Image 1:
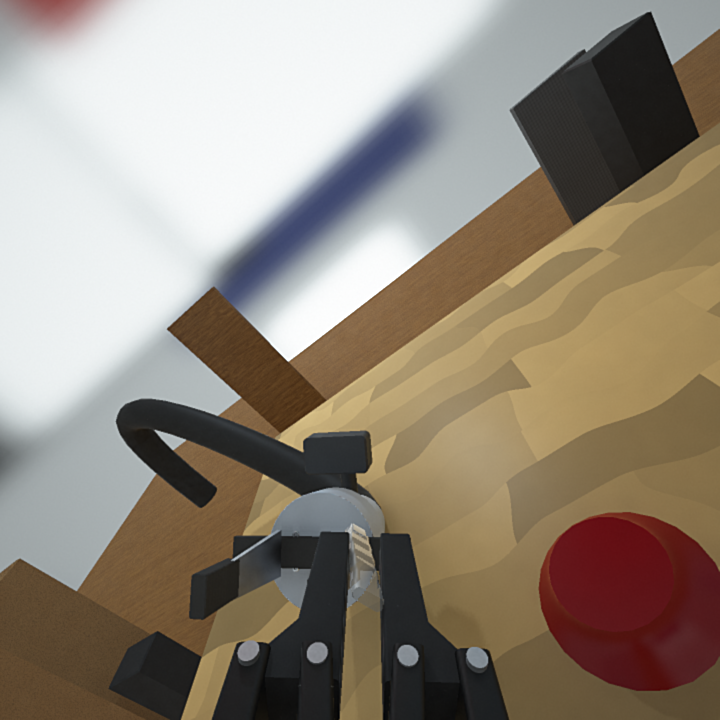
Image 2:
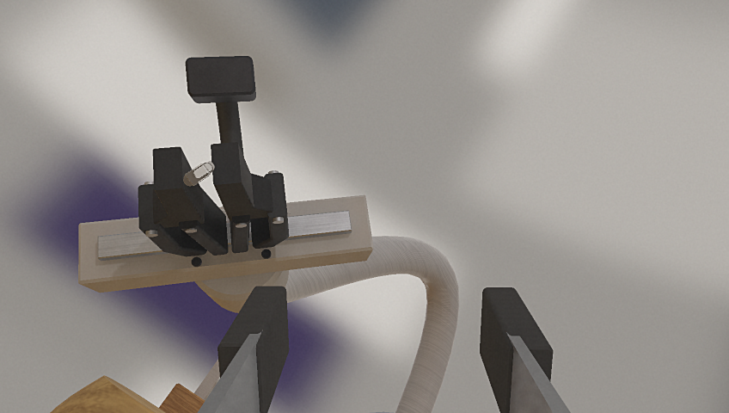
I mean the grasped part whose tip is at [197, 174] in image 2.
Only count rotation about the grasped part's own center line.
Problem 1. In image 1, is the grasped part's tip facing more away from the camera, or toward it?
away
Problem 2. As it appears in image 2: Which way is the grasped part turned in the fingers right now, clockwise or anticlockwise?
anticlockwise
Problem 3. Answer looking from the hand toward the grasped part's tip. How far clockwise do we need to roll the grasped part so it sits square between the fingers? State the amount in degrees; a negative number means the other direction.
-29
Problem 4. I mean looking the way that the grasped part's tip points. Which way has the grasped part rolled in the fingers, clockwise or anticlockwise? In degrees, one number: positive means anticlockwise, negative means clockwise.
-29
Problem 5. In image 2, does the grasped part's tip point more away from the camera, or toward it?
toward
